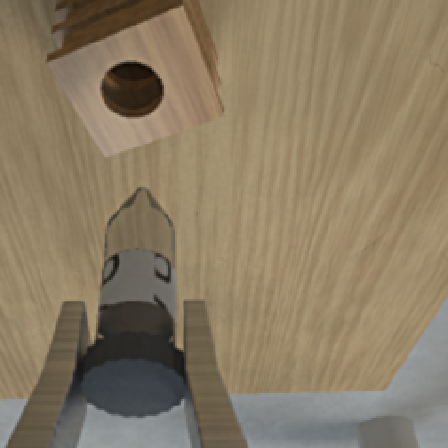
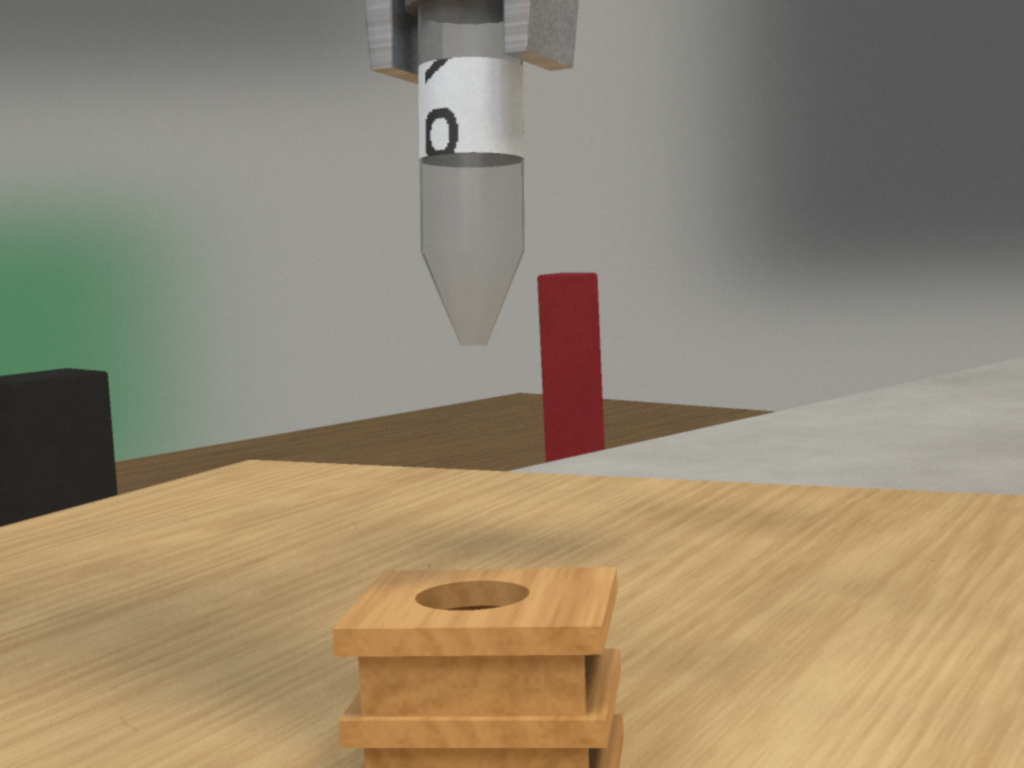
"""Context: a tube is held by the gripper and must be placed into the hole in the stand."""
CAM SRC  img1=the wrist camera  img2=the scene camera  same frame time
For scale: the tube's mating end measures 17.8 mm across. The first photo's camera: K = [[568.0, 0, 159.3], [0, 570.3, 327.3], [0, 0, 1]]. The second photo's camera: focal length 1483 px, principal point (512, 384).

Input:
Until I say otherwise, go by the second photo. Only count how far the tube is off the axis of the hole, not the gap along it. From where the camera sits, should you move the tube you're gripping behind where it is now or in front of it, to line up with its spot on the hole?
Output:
Behind
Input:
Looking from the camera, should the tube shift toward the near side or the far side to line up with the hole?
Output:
Far side
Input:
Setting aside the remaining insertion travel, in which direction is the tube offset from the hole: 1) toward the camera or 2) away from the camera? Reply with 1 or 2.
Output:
1
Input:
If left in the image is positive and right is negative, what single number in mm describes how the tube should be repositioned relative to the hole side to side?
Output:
+2 mm
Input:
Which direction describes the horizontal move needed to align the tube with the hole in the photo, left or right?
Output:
Left
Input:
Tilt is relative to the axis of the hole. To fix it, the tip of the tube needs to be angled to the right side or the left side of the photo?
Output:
It needs to be angled to the right side.
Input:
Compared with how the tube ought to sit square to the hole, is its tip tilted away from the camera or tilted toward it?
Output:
Toward it
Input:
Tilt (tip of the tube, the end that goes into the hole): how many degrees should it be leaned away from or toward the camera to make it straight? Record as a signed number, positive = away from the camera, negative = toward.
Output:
6°
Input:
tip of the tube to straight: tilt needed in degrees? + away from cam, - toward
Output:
+6°
